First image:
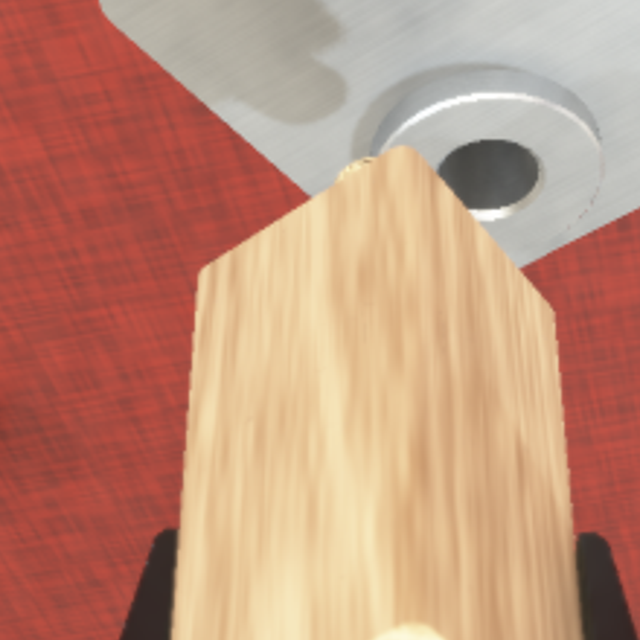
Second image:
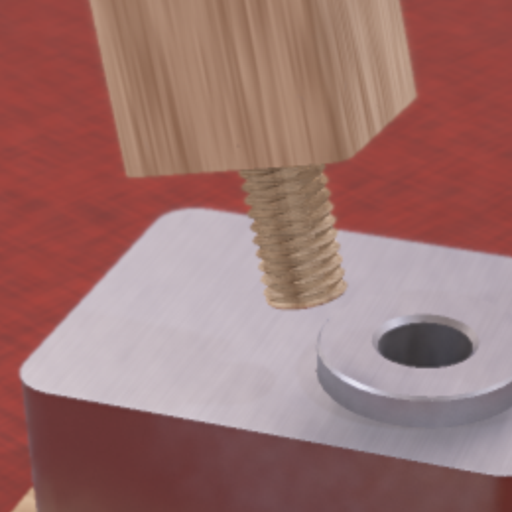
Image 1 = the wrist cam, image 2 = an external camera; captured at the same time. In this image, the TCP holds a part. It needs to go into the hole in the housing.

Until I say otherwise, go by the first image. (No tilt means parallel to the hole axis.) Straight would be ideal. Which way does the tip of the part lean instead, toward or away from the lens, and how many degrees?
Away from the lens, 14°
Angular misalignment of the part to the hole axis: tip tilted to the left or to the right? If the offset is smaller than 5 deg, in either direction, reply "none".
none
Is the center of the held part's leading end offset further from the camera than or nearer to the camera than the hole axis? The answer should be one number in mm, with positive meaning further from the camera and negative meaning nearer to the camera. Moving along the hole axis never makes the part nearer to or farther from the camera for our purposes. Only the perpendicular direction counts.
-7.4
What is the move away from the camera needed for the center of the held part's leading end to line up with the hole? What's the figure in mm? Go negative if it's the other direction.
7.4
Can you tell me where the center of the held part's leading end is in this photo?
(377, 193)
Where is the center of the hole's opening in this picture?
(488, 180)
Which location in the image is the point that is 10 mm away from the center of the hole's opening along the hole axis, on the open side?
(496, 246)
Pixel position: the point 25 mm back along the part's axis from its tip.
(378, 331)
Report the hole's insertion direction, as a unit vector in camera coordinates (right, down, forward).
[-0.08, -0.76, 0.64]
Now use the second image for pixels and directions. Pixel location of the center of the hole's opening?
(425, 340)
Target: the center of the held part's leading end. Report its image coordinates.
(306, 295)
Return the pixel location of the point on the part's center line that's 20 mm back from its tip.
(274, 129)
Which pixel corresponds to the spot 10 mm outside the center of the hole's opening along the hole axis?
(427, 266)
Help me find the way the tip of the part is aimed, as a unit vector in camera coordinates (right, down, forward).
[0.16, 0.89, 0.43]
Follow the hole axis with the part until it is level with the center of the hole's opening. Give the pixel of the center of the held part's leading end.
(307, 350)
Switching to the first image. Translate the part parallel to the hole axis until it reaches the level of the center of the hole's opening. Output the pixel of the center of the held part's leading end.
(373, 144)
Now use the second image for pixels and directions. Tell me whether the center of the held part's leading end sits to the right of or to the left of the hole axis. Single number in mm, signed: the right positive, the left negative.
-14.2
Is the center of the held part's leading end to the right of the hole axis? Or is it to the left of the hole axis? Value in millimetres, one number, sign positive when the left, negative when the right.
14.2
